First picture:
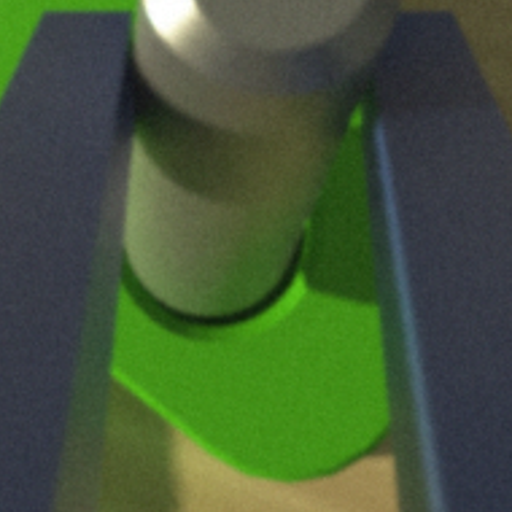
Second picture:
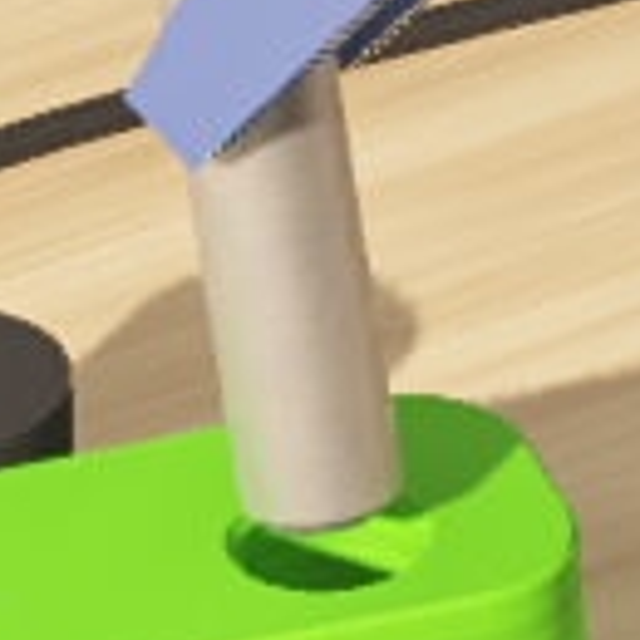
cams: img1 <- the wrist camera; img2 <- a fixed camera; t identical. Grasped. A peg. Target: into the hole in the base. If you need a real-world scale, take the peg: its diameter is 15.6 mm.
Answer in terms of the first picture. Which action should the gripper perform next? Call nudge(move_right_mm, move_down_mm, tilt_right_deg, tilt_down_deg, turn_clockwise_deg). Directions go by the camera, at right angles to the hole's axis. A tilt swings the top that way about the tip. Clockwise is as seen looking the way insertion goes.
nudge(0.7, -0.5, -4, 9, 0)
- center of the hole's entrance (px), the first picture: (216, 226)
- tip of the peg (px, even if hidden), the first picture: (208, 228)
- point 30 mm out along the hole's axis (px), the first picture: (209, 197)
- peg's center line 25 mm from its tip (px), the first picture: (226, 153)
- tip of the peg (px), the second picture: (325, 510)
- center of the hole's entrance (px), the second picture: (328, 536)
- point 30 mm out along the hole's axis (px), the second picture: (304, 263)
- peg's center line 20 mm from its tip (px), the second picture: (293, 316)
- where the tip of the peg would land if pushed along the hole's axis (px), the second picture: (328, 540)
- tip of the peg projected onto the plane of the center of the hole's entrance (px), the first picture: (209, 231)

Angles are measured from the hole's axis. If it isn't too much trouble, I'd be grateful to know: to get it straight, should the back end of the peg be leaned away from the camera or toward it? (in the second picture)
Toward

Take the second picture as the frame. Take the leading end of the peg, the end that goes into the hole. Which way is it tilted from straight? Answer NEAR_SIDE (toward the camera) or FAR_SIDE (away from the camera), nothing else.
NEAR_SIDE

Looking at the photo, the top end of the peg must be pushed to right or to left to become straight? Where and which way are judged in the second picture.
right

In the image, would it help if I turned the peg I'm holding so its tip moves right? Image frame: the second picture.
No
